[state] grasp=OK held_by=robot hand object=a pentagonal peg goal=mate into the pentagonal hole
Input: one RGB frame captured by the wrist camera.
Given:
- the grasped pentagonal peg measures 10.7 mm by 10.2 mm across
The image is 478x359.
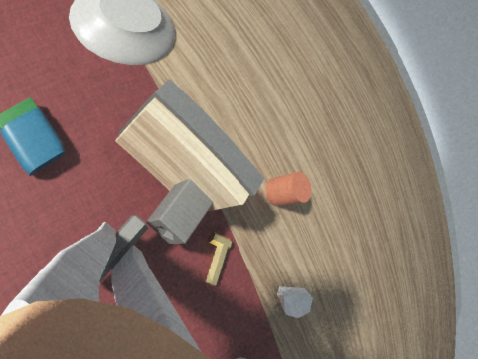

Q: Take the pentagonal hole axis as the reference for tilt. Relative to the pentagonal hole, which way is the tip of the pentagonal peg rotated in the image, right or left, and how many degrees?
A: Right, 5 degrees
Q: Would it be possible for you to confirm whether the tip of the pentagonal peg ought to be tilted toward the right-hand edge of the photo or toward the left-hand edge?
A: It ought to be tilted toward the left-hand edge.
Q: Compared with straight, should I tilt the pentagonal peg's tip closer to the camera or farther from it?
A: Farther from the camera.
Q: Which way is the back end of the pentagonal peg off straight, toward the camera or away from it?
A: Away from the camera, by 10°.
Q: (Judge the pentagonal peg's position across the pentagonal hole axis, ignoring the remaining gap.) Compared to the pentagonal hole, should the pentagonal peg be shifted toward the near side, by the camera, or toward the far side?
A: Toward the far side, 6 mm.
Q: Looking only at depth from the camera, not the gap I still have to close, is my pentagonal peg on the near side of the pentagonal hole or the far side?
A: It's on the near side.
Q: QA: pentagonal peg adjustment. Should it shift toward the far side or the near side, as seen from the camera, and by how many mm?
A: Far side, 6 mm
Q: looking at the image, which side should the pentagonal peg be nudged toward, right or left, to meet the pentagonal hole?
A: right
